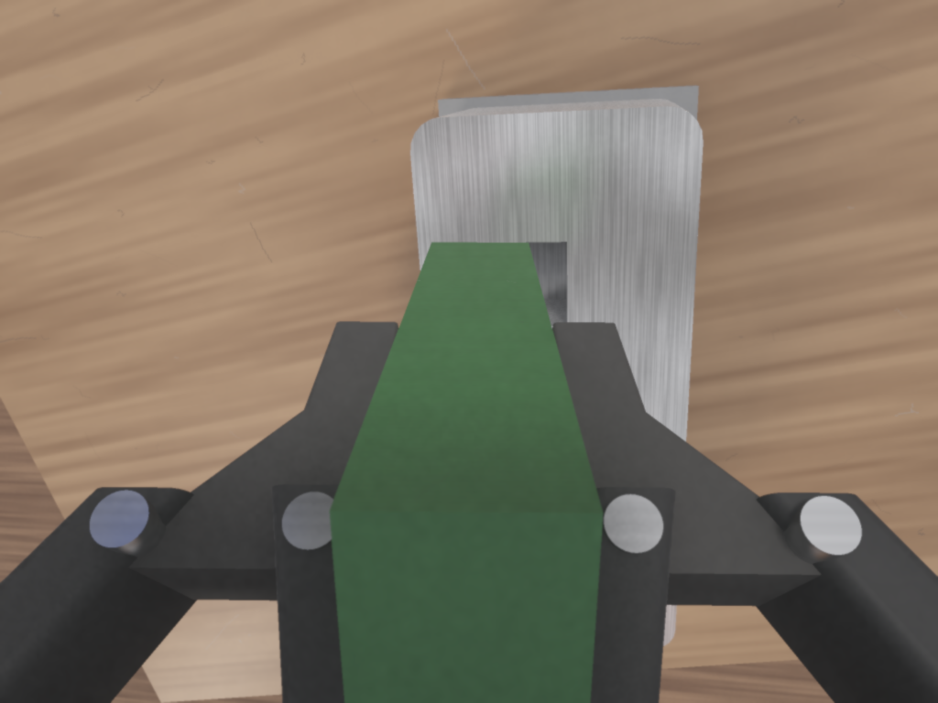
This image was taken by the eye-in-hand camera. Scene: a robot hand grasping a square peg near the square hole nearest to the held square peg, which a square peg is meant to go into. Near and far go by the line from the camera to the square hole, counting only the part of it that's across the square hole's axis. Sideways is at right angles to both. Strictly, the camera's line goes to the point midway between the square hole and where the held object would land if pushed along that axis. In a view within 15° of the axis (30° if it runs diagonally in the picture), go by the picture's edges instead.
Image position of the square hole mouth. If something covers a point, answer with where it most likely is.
x=523, y=284
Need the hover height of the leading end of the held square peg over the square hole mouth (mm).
28.9
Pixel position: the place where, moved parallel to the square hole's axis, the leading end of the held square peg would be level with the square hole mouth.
x=506, y=246
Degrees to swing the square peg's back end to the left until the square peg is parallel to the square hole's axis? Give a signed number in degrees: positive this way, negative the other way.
7.9
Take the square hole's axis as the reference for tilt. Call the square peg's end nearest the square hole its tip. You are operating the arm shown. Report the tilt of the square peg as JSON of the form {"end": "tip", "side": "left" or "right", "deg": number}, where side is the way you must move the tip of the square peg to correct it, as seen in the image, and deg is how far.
{"end": "tip", "side": "right", "deg": 7.9}
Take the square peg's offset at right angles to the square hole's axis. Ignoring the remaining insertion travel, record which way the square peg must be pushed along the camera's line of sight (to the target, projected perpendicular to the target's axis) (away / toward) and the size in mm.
Away, 5.2 mm
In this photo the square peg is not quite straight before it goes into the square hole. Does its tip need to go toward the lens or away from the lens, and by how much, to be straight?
Toward the lens, 5.9°
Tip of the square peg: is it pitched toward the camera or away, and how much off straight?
Away, 5.9°
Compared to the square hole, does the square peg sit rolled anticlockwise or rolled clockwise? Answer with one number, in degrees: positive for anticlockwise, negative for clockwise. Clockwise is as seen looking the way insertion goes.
-2.9
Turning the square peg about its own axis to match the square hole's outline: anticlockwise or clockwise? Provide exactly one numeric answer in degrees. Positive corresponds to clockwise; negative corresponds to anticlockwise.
-2.9
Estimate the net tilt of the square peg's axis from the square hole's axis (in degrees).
9.9
